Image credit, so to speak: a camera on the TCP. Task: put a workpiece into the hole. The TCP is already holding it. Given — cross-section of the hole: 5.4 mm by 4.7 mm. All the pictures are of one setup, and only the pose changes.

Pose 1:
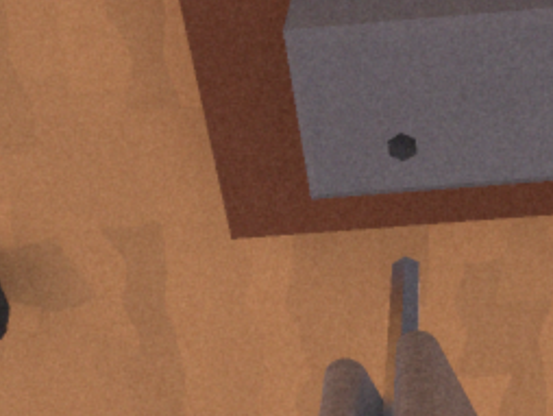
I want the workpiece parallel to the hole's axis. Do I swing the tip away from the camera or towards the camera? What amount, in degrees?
6° towards
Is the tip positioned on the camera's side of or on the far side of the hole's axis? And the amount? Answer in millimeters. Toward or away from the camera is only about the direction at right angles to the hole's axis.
7.2 mm to the far side
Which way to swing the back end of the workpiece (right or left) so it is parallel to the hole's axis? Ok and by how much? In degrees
1° right
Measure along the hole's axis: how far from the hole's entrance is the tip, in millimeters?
26.4 mm

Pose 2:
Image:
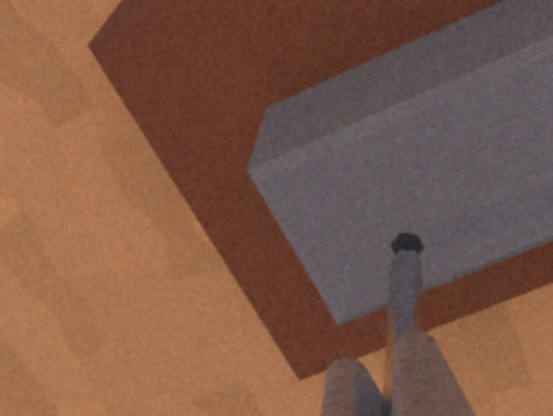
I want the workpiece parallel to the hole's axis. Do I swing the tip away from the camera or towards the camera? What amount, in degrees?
0°
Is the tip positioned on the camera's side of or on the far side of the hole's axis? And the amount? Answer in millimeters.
0.0 mm
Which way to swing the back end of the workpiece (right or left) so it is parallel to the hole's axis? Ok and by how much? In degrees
0°
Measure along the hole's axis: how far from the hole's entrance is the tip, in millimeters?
4.6 mm

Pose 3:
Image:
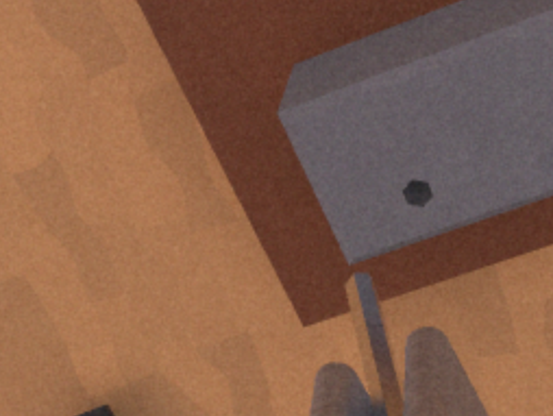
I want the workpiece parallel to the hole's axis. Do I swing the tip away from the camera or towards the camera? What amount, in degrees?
5° towards
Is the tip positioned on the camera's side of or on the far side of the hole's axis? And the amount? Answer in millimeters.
4.7 mm to the far side
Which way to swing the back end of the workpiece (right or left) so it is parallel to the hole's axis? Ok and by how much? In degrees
9° left
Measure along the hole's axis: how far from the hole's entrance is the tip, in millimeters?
26.0 mm
